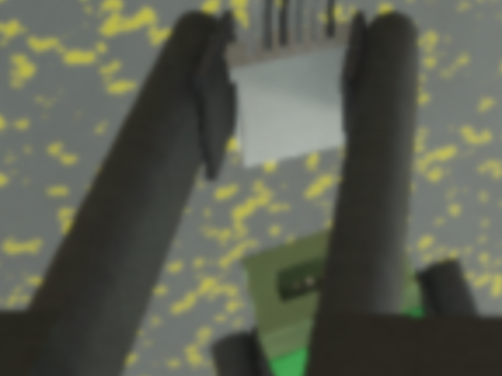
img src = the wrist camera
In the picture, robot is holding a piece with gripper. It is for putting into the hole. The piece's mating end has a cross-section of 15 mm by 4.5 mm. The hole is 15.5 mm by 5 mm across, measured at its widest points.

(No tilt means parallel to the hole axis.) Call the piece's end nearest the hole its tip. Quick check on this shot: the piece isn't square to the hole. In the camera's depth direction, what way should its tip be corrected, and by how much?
Away from the camera, 15°
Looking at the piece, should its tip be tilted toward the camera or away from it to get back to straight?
away
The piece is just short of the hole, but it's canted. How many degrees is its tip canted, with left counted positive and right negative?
+9°
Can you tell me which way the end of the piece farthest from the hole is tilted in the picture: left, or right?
Right
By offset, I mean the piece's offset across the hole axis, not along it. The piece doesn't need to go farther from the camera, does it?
No, it doesn't.
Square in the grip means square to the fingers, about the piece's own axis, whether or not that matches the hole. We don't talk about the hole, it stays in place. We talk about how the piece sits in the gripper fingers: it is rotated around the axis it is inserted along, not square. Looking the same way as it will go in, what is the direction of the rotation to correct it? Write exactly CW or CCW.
CW
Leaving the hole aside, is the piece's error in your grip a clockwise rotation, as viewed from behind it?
No
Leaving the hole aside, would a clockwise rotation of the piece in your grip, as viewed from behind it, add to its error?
No
